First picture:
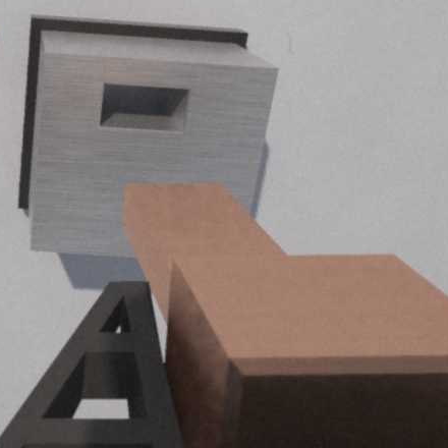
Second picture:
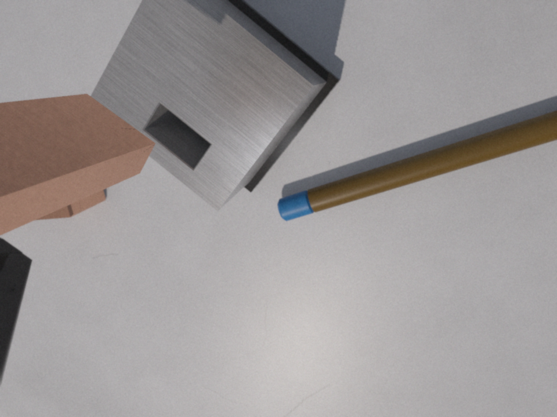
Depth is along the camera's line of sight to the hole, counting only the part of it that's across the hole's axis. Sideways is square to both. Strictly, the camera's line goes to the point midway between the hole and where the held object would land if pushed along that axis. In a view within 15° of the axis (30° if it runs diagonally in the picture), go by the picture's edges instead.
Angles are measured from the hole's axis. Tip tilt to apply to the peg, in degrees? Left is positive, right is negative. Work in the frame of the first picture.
-2°

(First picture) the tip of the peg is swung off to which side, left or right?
left

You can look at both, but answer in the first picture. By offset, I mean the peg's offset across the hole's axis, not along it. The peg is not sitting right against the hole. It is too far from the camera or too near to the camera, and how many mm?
Too far from the camera, by 6.5 mm.

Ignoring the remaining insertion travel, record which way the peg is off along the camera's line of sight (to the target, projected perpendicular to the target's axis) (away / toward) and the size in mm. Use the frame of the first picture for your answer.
Away, 6.5 mm

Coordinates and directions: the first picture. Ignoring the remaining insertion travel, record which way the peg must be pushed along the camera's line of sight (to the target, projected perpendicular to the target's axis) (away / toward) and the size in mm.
Toward, 6.5 mm

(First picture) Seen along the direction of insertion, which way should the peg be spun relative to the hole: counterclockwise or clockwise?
It should be spun clockwise.

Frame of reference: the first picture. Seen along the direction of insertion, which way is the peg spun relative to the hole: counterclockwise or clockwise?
It's spun counterclockwise.

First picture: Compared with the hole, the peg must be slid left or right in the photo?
Right
